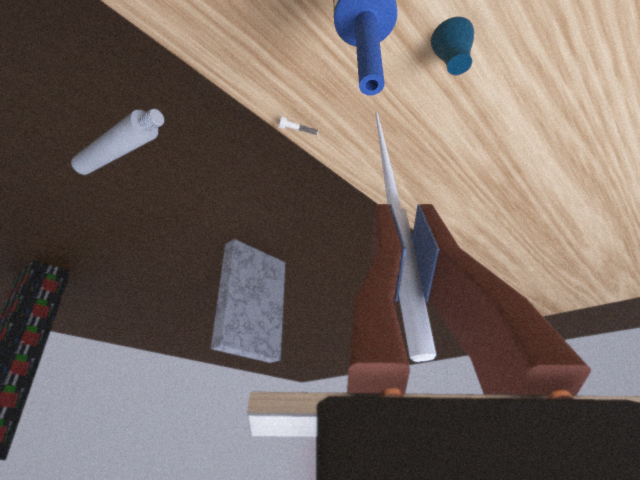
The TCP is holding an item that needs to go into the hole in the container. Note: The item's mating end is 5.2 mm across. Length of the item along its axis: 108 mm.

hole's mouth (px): [371, 85]
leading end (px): [376, 113]
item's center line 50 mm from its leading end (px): [394, 208]
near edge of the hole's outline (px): [371, 79]
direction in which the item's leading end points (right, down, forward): [-0.07, -0.90, 0.44]
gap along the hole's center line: 2.37 cm
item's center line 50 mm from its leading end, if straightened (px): [385, 204]
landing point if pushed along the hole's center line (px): [373, 78]
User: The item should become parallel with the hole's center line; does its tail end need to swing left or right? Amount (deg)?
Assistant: left, 4 degrees
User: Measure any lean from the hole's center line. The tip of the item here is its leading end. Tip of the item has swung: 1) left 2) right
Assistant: 1
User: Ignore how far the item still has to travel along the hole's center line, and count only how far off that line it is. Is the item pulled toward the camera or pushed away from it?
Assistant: pulled
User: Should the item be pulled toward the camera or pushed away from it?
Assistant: pushed
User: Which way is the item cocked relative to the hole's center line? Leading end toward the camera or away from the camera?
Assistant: toward
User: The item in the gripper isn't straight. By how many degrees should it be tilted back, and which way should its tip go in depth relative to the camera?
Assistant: 5°, tip away from the camera
